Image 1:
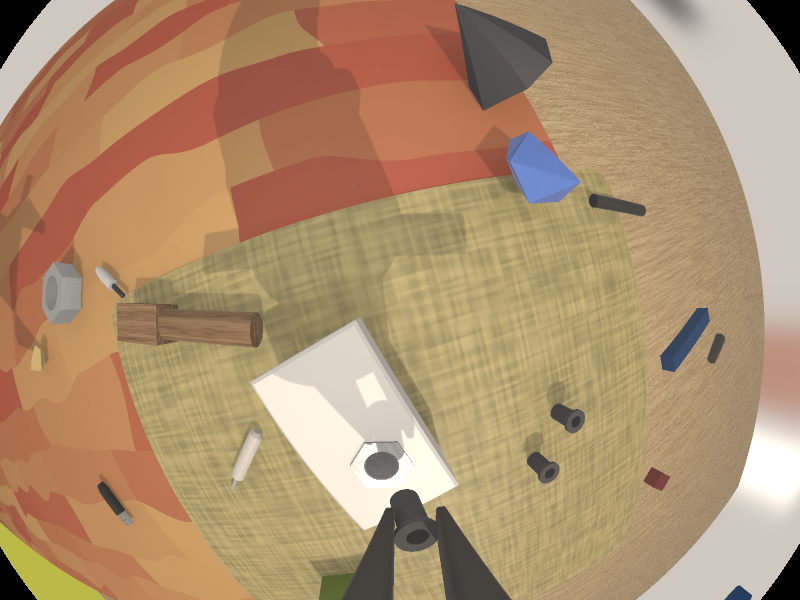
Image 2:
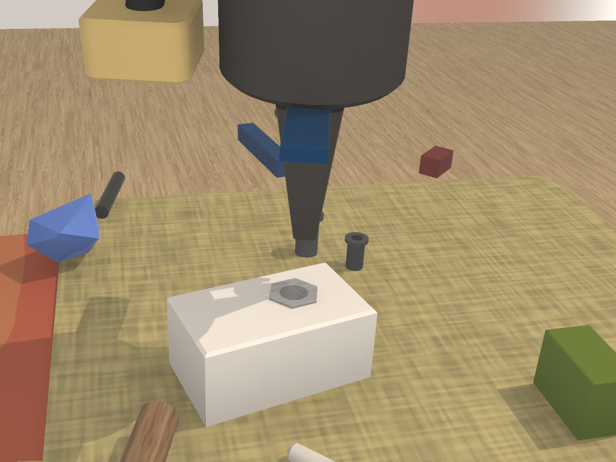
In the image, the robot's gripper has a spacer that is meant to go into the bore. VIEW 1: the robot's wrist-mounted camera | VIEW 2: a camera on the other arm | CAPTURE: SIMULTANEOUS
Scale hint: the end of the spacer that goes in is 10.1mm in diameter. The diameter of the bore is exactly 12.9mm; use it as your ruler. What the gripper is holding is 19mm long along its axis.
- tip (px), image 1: (404, 500)
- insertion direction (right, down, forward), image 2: [-0.05, 0.88, 0.47]
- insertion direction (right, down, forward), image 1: [-0.09, -0.01, 1.00]
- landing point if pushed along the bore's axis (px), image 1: (399, 475)
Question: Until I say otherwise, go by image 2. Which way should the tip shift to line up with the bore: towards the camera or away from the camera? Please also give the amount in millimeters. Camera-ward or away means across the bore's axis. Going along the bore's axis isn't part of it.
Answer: towards, 6.8 mm
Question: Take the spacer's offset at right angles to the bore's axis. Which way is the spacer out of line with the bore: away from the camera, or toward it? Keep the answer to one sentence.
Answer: It is out of line away from the camera.
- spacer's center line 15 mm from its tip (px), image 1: (414, 528)
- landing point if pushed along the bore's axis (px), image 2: (304, 284)
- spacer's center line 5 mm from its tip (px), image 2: (306, 242)
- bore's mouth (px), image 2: (293, 291)
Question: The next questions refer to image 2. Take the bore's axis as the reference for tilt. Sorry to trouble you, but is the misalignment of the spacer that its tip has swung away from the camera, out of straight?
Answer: No
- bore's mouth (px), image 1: (381, 466)
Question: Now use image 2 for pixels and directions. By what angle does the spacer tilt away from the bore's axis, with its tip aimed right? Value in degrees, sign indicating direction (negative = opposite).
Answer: -1
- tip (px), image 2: (305, 252)
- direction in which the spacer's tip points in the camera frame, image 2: [-0.06, 0.92, 0.38]
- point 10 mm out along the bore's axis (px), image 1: (382, 480)
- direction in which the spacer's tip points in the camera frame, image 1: [-0.18, -0.01, 0.98]
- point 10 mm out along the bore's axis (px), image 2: (294, 272)
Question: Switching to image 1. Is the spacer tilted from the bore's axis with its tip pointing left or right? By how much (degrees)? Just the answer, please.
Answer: left, 5°
